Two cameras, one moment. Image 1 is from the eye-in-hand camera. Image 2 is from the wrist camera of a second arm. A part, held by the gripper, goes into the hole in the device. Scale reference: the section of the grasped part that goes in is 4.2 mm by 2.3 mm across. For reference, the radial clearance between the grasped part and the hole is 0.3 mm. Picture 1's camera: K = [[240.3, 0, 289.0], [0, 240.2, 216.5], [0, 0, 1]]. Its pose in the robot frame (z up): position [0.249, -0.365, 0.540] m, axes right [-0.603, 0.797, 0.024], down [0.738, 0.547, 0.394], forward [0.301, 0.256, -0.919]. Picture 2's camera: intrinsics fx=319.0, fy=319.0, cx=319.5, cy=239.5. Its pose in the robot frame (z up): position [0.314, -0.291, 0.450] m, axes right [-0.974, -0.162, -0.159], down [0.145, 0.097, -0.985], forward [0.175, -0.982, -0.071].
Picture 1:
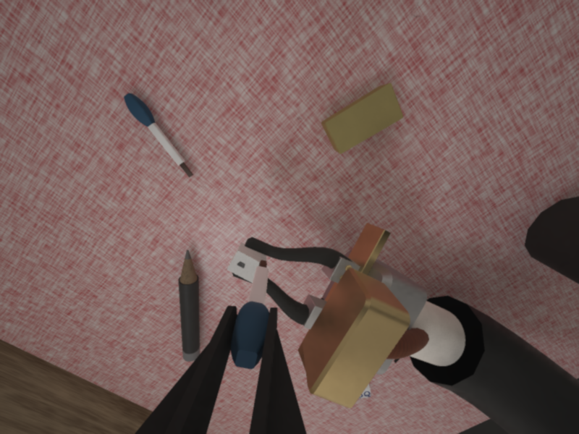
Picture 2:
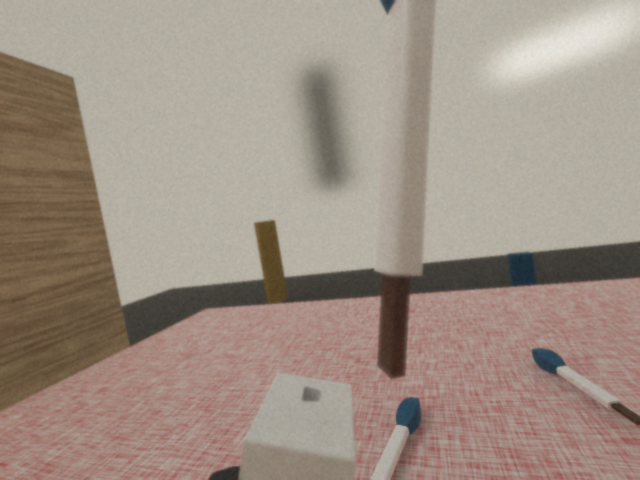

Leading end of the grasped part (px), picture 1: [263, 262]
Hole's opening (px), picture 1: [241, 264]
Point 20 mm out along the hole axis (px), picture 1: [237, 277]
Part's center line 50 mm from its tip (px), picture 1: [254, 315]
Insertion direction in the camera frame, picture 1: [-0.10, -0.12, 0.99]
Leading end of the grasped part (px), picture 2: [391, 371]
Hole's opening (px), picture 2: [311, 394]
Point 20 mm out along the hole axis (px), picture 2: [328, 266]
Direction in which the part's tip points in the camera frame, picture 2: [-0.06, 1.00, -0.02]
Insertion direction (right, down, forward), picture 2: [-0.13, 0.99, 0.01]
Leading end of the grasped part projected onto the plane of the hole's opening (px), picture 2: [382, 442]
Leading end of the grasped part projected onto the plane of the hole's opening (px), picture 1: [263, 257]

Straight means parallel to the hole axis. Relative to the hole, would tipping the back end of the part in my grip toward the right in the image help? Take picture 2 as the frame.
Yes

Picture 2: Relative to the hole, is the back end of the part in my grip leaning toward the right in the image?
No

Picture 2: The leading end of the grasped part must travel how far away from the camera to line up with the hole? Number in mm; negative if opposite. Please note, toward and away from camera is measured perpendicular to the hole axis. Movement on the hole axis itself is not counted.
8.2

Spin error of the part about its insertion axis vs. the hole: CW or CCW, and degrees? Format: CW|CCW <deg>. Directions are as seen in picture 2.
CCW 17

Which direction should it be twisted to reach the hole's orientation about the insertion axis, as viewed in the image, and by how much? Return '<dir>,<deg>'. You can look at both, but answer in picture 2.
clockwise,17
